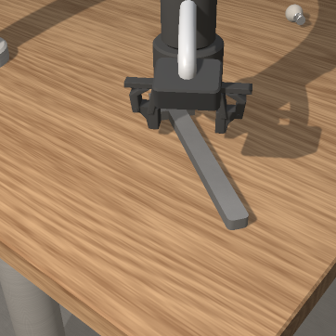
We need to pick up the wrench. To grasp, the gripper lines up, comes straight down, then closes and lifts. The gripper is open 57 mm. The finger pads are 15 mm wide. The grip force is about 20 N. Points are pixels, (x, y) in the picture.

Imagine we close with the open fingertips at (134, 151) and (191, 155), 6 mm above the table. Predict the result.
A finger hits the wrench on the way in.
